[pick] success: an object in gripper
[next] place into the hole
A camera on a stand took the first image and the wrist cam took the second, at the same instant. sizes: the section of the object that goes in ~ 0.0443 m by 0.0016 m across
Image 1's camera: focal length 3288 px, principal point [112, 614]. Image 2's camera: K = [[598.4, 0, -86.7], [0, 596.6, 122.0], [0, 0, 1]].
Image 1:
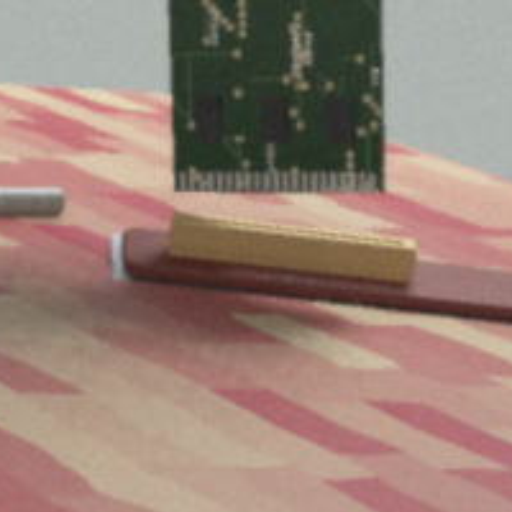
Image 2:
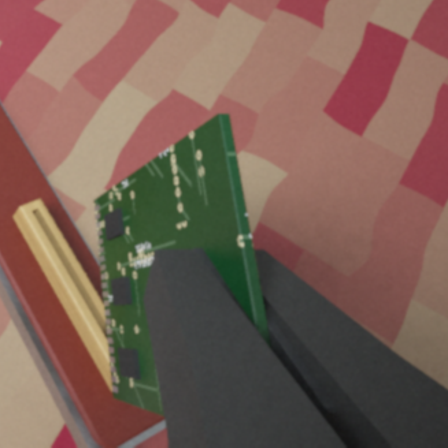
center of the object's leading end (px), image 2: [106, 294]
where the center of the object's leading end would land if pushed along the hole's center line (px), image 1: [273, 229]

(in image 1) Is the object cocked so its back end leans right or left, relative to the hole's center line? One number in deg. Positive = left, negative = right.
10

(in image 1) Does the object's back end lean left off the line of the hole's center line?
yes
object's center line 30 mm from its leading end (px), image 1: [274, 40]
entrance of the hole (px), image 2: [80, 287]

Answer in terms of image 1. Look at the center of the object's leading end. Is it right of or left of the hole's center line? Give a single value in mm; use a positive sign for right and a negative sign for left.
-4.4

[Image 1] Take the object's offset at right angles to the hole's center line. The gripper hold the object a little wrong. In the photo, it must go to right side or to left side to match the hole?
Right side

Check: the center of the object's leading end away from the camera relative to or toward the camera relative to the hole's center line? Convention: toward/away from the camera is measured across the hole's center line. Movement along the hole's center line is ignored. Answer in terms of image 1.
toward
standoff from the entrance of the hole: 7.7 mm
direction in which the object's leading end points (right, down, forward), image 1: [0.04, 0.97, 0.23]
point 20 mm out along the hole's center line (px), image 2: [113, 260]
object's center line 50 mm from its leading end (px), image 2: [204, 277]

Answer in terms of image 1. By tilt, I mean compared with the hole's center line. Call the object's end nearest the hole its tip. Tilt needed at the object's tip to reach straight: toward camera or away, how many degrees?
Away, 11°

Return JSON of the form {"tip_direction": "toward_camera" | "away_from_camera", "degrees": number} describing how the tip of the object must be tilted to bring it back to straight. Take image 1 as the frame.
{"tip_direction": "away_from_camera", "degrees": 11}
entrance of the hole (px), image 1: [294, 230]
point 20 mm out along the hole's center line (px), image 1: [309, 134]
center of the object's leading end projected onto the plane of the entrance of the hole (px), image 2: [93, 302]
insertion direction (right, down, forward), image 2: [-0.12, 0.52, 0.84]

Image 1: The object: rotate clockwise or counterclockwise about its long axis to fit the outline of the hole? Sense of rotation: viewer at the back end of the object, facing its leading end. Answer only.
counterclockwise
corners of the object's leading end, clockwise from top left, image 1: [175, 192], [178, 191], [384, 193], [381, 193]
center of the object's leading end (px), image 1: [278, 192]
